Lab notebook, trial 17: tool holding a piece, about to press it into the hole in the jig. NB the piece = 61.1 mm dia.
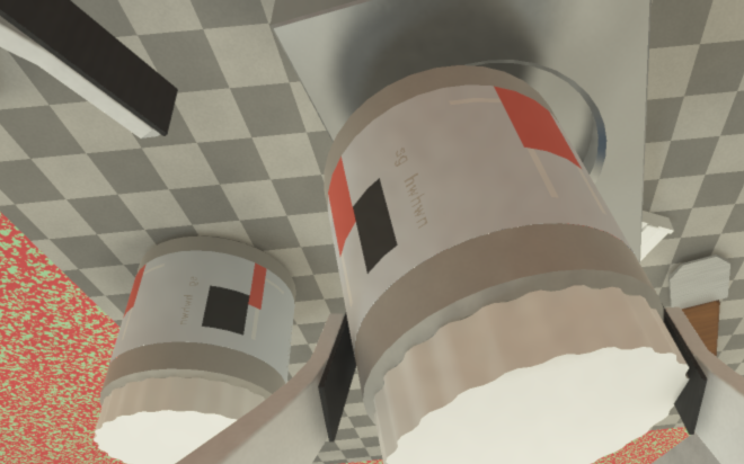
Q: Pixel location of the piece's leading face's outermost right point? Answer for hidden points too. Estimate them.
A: (550, 146)
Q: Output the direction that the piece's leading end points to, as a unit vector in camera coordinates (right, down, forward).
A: [-0.27, -0.80, 0.54]
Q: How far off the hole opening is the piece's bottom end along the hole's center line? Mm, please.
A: 16.0 mm
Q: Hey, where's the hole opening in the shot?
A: (492, 167)
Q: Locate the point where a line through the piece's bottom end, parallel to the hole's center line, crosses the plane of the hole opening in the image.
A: (441, 134)
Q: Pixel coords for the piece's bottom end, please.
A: (445, 174)
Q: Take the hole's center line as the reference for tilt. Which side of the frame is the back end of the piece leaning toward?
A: Right
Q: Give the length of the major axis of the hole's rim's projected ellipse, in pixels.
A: 218
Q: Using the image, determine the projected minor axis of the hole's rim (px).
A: 170
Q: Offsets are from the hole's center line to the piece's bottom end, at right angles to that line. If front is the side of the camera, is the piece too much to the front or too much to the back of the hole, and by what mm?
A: Too much to the front, 13.9 mm.
